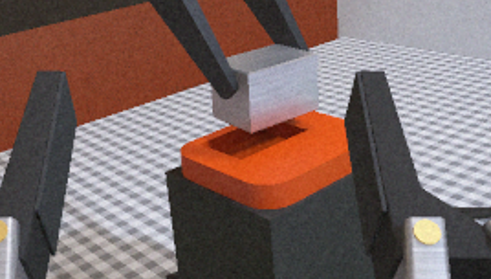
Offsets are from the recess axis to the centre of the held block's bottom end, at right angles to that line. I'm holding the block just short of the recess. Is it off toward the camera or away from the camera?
It's off away from the camera.
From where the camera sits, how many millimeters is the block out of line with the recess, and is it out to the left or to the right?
6.0 mm, to the right
